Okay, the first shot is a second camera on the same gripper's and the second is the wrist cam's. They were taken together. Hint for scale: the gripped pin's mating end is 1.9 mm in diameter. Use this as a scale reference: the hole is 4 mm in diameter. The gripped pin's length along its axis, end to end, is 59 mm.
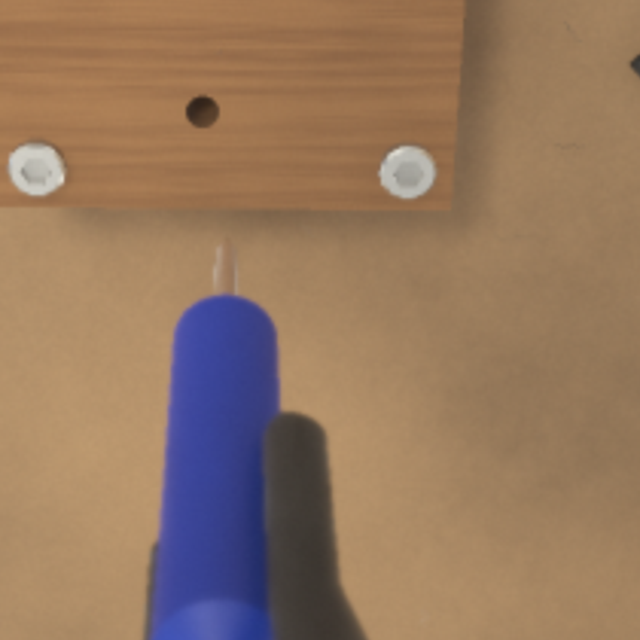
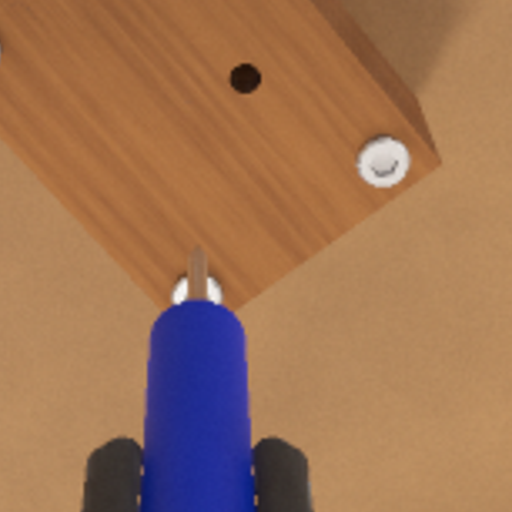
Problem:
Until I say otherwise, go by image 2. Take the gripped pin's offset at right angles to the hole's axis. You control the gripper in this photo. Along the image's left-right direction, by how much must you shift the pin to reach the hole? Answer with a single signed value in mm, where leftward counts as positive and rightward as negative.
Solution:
-6 mm
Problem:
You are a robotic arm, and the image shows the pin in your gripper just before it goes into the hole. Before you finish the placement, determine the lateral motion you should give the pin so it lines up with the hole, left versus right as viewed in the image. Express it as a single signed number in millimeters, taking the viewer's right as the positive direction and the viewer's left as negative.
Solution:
+6 mm
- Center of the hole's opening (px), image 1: (202, 112)
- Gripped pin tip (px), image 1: (226, 239)
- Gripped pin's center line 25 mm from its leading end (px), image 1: (224, 380)
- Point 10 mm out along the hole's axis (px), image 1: (200, 144)
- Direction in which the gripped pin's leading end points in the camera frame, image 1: [0.00, -0.41, 0.91]
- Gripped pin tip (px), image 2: (197, 245)
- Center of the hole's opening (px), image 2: (245, 78)
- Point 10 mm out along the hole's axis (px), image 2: (247, 107)
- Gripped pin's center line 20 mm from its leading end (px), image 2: (197, 348)
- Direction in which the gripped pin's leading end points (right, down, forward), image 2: [0.00, -0.41, 0.91]
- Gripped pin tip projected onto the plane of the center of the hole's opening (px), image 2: (197, 85)
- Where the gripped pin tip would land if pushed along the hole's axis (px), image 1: (229, 69)
